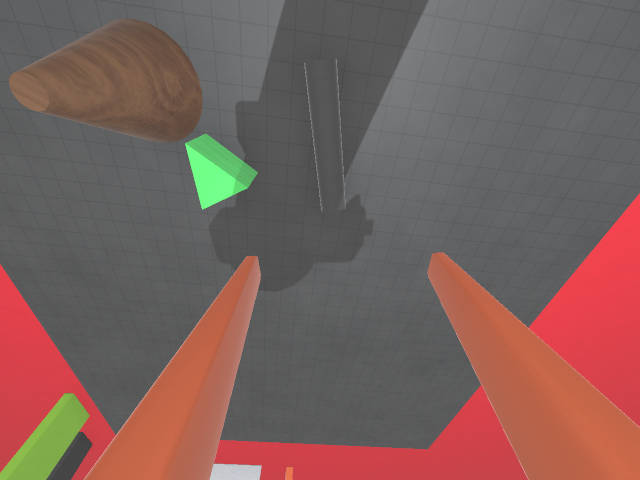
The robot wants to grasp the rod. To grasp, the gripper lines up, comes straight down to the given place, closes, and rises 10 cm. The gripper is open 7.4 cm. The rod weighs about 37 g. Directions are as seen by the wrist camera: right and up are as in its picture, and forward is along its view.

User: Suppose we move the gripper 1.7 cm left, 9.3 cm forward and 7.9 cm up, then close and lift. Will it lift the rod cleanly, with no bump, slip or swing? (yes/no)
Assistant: yes

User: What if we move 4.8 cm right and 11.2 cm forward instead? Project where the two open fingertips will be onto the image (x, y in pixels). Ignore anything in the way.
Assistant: (345, 252) and (429, 251)

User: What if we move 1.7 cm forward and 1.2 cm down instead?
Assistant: (267, 285) and (415, 283)

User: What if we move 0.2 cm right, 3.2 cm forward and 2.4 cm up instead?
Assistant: (277, 217) and (409, 215)

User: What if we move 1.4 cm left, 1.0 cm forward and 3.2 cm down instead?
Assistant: (235, 331) and (391, 329)
